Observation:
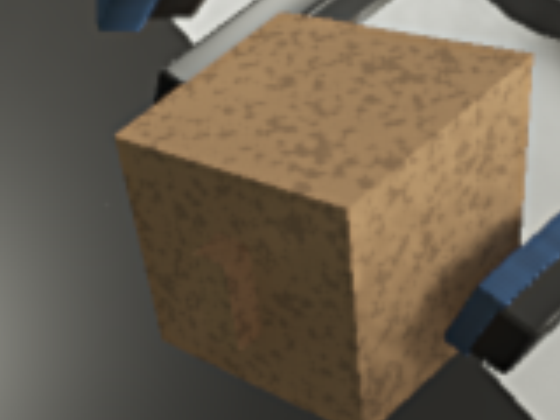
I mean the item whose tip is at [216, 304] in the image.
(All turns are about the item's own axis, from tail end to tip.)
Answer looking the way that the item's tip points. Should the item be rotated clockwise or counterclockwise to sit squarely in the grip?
counterclockwise
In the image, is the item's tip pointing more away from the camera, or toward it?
toward
